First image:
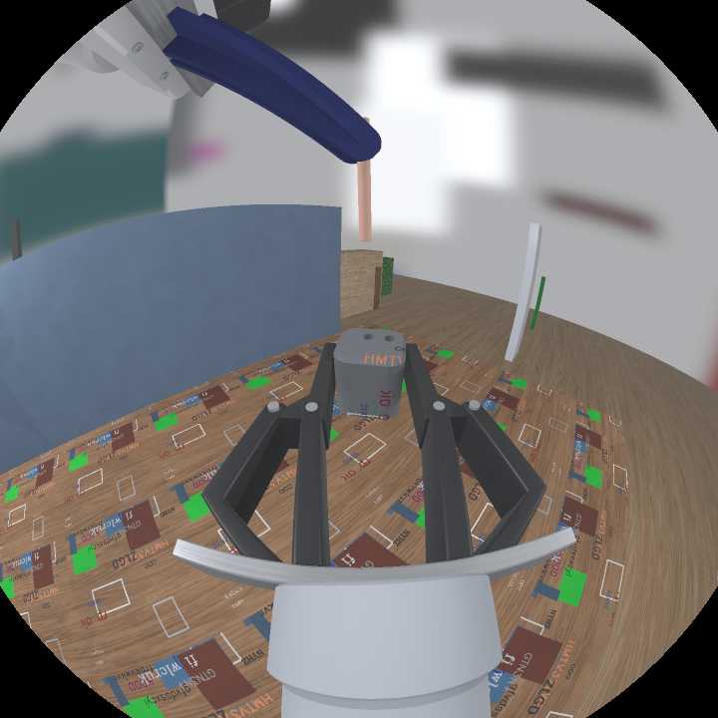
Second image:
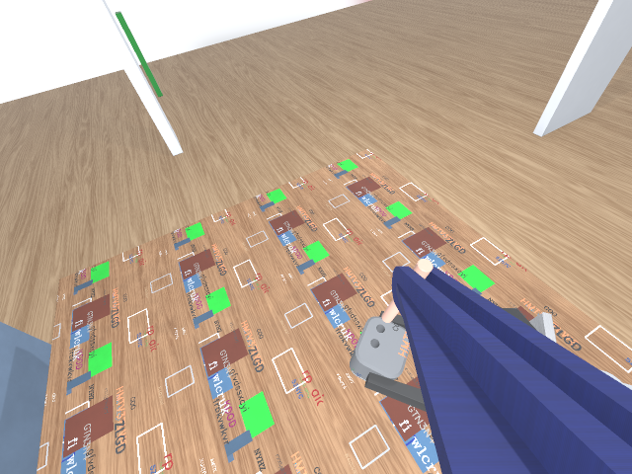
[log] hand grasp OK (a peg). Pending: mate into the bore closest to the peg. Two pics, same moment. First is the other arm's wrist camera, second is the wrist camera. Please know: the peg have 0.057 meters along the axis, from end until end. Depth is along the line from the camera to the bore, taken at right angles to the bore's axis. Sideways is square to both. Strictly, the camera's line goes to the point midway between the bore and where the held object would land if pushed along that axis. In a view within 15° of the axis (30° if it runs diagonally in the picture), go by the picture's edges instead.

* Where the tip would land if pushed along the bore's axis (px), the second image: [371, 345]
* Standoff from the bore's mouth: 50.1 mm
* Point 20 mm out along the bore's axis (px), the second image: [380, 333]
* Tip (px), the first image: [365, 240]
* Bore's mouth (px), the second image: [375, 343]
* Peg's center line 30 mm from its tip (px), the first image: [364, 175]
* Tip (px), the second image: [386, 317]
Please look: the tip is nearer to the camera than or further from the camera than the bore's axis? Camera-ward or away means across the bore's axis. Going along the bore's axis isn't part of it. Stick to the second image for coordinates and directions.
Nearer
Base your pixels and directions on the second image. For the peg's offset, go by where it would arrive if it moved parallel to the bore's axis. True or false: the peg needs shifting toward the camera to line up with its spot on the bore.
False
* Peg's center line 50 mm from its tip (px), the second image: [419, 273]
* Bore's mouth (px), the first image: [368, 336]
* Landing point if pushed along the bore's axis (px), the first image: [364, 334]
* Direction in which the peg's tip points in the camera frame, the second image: [-0.04, 0.57, 0.82]
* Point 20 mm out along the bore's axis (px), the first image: [369, 302]
